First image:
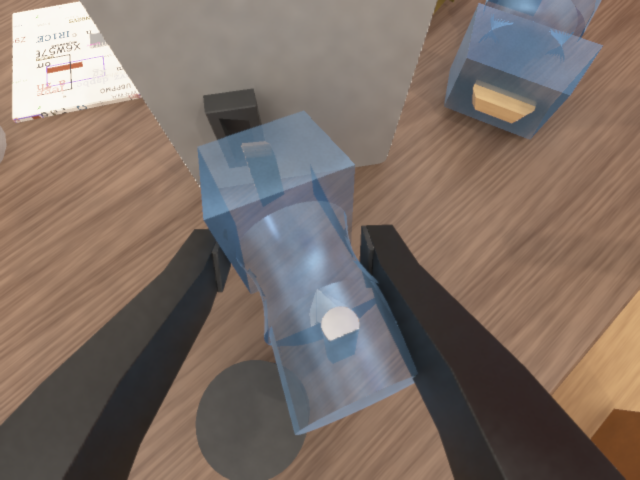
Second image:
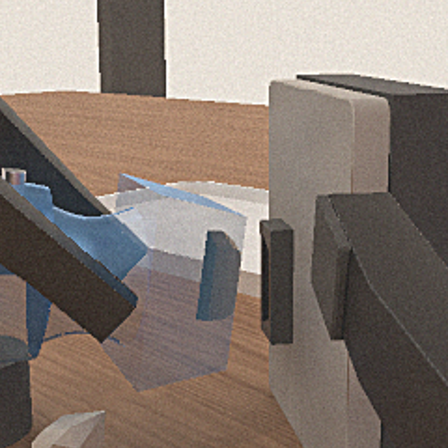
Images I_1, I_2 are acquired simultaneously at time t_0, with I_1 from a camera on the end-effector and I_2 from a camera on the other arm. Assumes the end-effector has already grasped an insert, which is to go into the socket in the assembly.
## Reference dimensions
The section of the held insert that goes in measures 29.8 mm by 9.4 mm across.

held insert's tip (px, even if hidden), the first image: (259, 161)
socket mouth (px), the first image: (241, 141)
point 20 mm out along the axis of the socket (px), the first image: (247, 188)
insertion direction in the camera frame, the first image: [-0.17, -0.93, 0.32]
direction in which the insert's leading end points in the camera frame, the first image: [-0.38, -0.82, 0.44]
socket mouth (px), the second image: (265, 281)
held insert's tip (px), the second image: (233, 280)
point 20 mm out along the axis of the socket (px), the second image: (204, 284)
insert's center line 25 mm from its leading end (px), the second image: (159, 277)
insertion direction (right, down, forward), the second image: [0.99, -0.04, 0.11]
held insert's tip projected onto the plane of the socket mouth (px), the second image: (269, 278)
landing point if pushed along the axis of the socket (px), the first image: (255, 134)

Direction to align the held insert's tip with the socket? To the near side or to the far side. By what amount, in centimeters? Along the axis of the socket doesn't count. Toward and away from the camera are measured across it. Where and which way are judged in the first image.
0.32 cm to the far side

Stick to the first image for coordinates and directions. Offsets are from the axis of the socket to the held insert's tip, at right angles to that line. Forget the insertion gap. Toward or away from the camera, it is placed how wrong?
Too much toward the camera

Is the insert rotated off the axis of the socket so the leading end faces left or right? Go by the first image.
left

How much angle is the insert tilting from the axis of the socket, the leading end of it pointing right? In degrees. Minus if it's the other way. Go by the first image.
-11.6

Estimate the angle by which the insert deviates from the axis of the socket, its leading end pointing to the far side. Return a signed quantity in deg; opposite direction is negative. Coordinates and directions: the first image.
+9.7

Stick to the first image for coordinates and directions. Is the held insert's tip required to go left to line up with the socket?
yes
